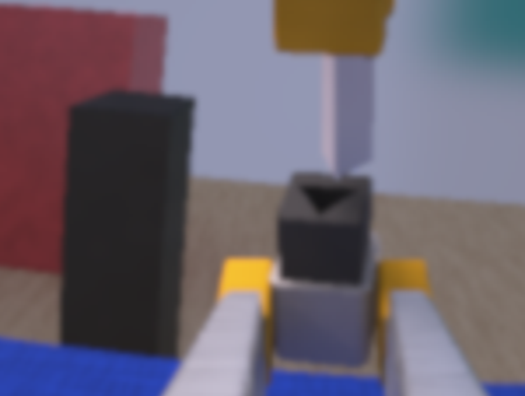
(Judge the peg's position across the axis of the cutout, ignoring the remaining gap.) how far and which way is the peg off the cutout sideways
3.2 mm right
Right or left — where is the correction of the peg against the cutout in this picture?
Left
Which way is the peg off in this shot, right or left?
It's off to the right.
